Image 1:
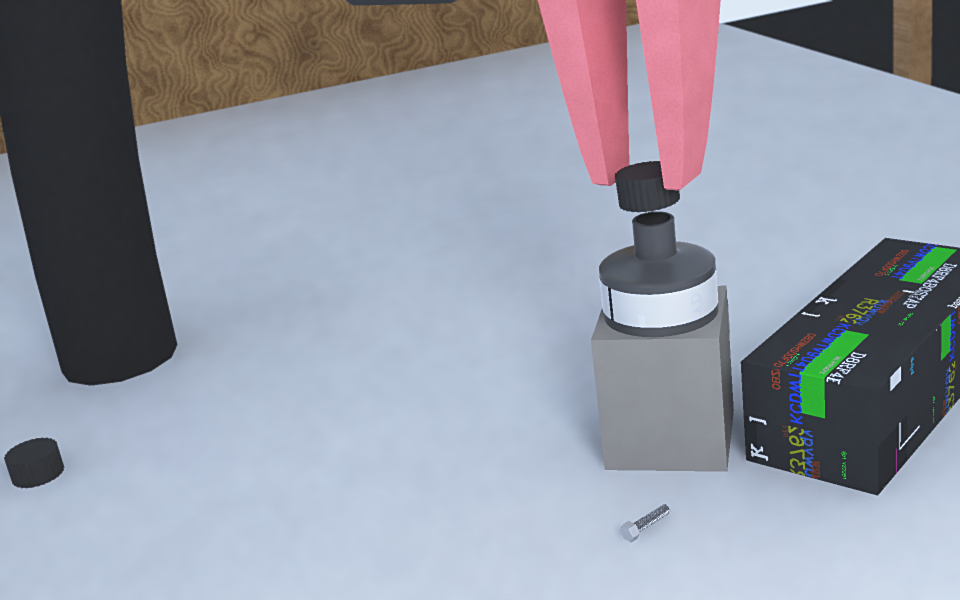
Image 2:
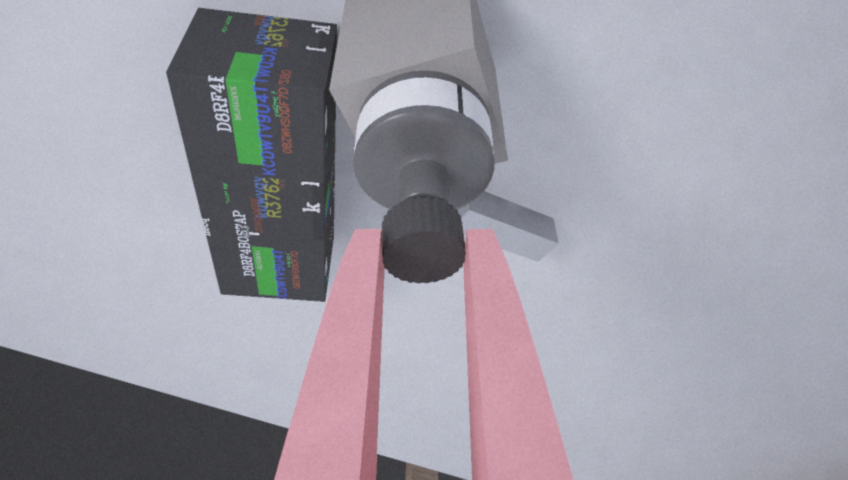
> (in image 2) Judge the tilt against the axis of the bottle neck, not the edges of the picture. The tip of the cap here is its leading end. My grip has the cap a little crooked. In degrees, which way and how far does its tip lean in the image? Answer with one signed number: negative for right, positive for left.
3°
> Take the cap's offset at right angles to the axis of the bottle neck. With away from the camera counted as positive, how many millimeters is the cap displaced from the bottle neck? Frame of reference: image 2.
-2.9 mm
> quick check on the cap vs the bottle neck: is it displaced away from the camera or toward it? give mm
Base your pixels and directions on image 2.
toward the camera, 2.9 mm
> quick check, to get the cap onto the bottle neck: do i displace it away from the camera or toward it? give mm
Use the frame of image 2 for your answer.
away from the camera, 2.9 mm
